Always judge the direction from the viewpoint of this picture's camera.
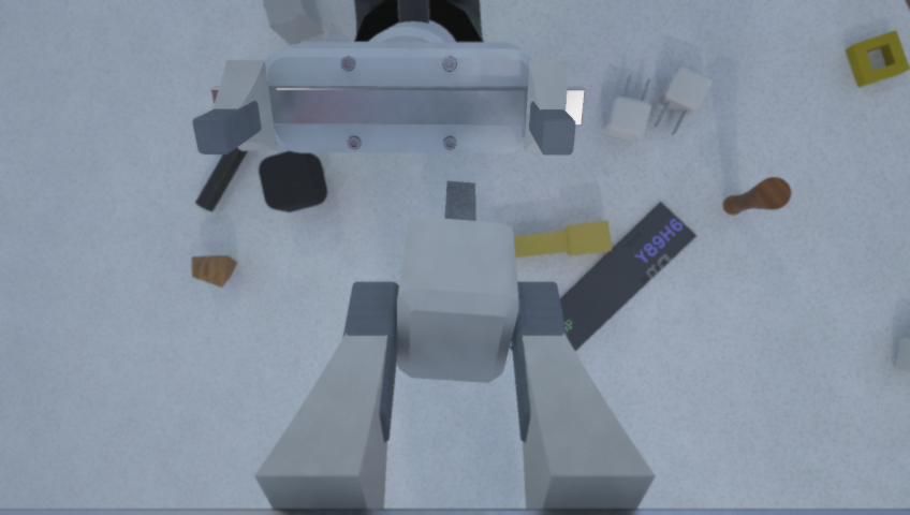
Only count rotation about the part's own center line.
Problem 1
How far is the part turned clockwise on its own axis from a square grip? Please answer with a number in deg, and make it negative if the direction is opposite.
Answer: 4.5
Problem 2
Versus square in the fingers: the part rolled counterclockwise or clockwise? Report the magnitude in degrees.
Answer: Clockwise, 4.5°
